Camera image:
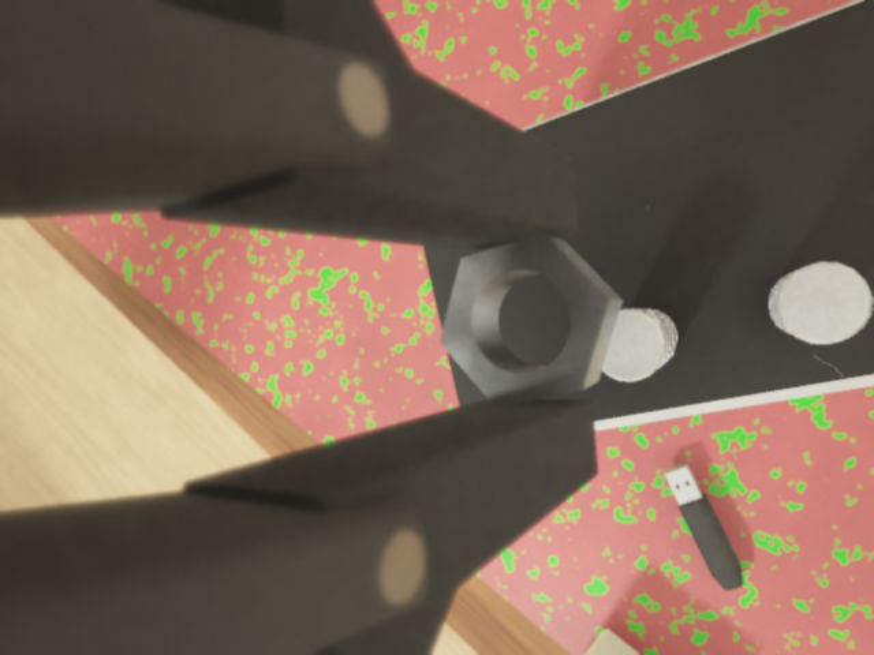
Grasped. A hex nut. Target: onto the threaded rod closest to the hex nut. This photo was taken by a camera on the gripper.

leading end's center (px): (541, 320)
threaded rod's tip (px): (626, 345)
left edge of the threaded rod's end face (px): (590, 345)
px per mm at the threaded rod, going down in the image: 6.2
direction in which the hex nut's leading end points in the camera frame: [0.42, -0.03, 0.91]

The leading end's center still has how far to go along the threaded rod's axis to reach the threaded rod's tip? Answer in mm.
Hard to tell from nearly end-on: roughly 13 to 25 mm. A look from the side would help.
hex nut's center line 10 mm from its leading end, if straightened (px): (519, 321)
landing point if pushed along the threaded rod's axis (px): (575, 317)

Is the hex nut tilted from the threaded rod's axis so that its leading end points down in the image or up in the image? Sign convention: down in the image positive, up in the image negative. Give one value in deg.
0

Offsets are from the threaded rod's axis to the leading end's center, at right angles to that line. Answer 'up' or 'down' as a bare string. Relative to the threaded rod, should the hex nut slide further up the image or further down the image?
down

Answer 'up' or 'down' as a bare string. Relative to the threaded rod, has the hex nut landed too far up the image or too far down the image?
up
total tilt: 0°
